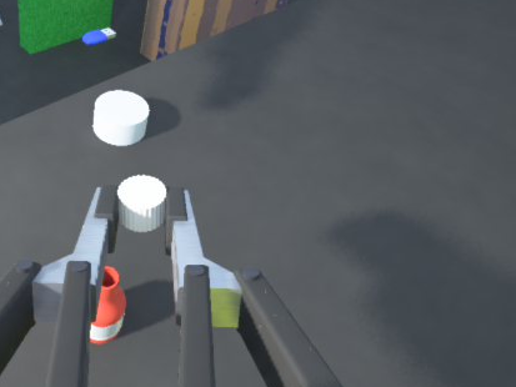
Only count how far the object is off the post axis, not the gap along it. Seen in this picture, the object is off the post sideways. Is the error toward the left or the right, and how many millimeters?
Toward the right, 10.0 mm
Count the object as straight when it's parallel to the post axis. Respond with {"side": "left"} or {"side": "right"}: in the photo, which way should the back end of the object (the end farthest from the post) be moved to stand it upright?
{"side": "right"}
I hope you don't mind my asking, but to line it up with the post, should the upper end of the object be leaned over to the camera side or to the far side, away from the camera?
Camera side
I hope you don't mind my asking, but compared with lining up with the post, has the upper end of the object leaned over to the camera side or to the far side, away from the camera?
Far side
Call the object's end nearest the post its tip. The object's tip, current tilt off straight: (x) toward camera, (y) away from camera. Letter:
x
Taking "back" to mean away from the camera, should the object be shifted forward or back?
back
